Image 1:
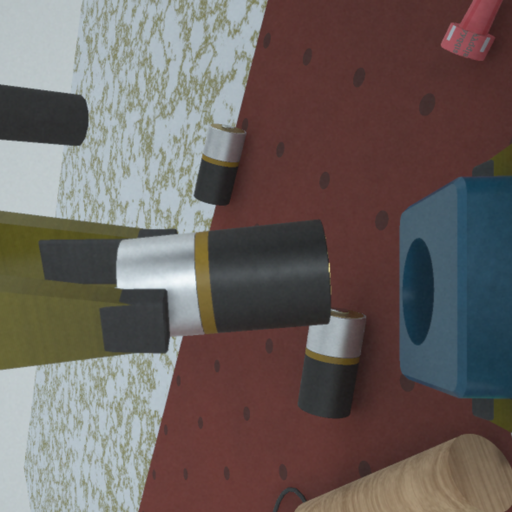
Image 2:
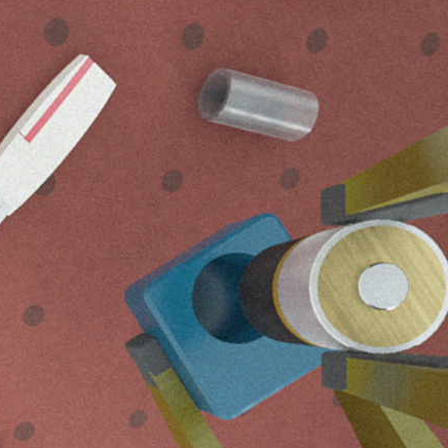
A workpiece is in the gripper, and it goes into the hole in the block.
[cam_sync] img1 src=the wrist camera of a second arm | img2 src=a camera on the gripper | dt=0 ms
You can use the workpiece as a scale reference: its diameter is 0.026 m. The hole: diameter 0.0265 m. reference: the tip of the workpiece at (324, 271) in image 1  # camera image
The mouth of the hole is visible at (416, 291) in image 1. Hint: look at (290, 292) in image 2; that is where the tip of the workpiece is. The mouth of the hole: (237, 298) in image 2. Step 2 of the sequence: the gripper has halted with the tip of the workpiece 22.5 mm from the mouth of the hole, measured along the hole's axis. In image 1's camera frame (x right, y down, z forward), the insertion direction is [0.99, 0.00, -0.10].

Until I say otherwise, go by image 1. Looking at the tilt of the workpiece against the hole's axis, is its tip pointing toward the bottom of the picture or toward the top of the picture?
up

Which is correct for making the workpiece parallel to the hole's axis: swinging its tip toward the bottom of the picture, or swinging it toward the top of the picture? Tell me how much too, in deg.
down, 5°

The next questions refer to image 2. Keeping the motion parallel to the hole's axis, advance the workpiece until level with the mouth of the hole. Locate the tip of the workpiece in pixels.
(255, 294)

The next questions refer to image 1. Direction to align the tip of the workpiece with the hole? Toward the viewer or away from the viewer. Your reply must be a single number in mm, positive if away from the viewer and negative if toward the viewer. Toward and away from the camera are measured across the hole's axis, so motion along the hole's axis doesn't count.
1.6

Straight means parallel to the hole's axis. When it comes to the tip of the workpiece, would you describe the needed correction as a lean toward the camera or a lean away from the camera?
Away

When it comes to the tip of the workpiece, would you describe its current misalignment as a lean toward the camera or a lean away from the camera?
Toward

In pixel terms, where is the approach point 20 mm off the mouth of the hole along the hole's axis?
(333, 292)

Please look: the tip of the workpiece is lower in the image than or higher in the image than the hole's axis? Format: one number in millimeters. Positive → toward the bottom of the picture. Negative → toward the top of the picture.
-5.0

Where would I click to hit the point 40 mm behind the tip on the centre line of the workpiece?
(165, 286)

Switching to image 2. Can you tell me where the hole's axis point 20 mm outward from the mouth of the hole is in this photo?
(266, 296)

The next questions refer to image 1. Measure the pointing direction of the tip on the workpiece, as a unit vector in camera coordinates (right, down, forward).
[0.98, -0.09, -0.15]

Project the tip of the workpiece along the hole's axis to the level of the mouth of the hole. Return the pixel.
(419, 271)

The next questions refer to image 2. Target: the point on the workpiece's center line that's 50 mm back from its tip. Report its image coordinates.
(381, 286)

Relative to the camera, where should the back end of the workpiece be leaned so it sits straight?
Away from the camera
